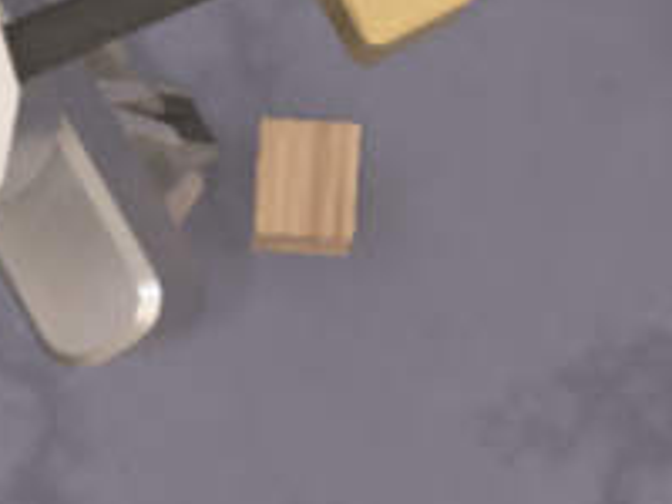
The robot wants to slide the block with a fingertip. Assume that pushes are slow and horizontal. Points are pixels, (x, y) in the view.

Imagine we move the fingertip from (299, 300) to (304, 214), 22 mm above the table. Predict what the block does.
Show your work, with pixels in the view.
In the view, it goes mostly up.
The center of mass is at (304, 188). Projected to the push's height, it's at (305, 184).
The push's line passes through the center of mass.
Pushing up, through the center of mass, slides it with almost no turn.
Answer: It slides along with almost no turn.
